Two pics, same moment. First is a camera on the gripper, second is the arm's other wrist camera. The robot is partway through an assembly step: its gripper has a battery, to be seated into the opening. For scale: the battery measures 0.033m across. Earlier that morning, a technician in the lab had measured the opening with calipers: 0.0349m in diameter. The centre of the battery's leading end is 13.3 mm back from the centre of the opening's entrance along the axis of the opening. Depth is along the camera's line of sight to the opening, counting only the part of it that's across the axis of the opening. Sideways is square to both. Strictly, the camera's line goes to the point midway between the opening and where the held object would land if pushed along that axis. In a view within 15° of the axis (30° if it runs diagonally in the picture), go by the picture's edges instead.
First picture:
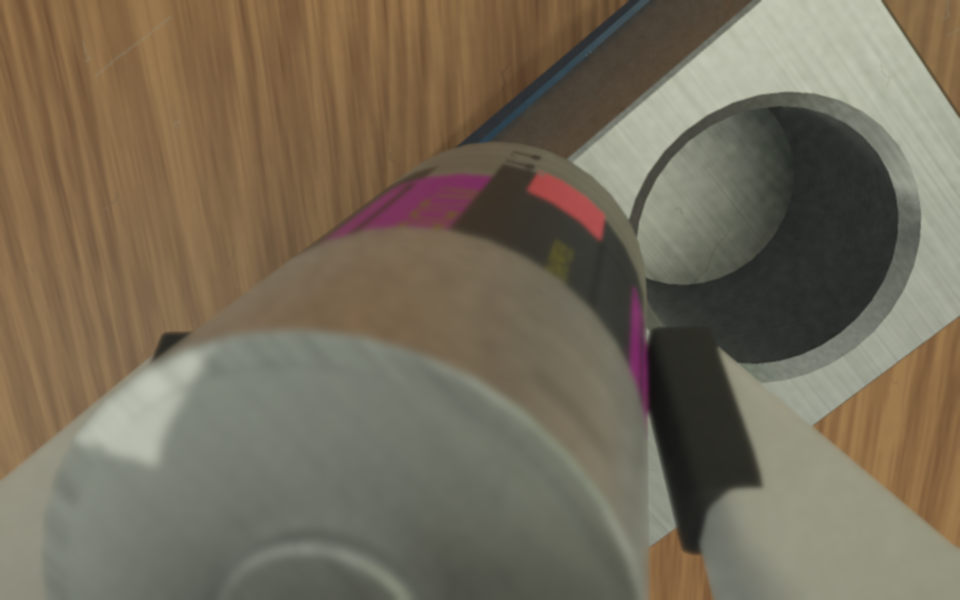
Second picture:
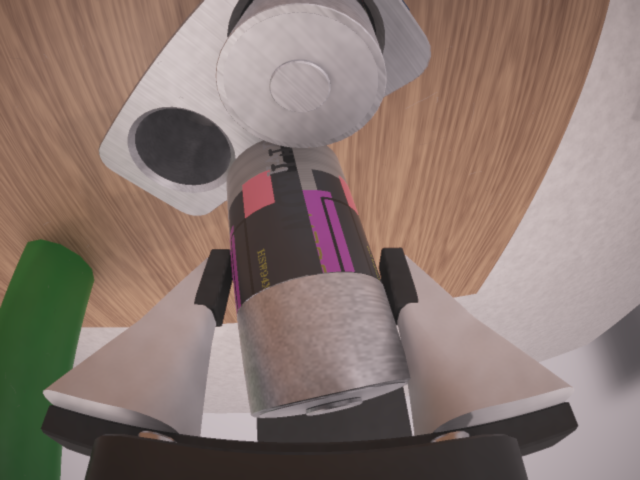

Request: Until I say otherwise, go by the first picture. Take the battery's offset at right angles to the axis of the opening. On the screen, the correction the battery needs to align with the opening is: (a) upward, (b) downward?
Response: (a) upward
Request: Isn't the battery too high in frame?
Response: No
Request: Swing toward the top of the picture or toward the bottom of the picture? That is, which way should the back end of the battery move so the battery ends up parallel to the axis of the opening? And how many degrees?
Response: 0°
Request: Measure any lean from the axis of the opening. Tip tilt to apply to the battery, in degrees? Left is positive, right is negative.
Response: +13°
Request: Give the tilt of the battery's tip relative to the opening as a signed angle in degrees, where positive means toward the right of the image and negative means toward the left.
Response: +13°
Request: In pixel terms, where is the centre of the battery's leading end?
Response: [499, 286]
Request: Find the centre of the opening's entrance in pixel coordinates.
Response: [773, 244]
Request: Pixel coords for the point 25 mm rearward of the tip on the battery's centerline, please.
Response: [457, 369]
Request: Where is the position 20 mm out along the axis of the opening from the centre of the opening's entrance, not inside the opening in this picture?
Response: [839, 292]
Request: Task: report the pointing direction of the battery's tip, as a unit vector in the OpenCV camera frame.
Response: [0.17, -0.31, 0.93]
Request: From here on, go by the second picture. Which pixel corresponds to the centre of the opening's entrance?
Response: [179, 154]
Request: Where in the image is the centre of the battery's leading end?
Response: [284, 179]
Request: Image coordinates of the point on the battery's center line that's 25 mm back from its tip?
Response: [299, 253]
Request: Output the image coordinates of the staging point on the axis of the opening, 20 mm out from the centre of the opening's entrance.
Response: [161, 200]
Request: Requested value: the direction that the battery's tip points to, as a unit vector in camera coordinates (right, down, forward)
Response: [-0.21, -0.82, 0.54]
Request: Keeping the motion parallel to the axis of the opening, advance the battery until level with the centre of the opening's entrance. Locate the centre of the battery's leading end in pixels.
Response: [287, 149]
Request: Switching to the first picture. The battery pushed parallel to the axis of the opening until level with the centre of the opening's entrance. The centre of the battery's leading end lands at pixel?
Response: [491, 255]
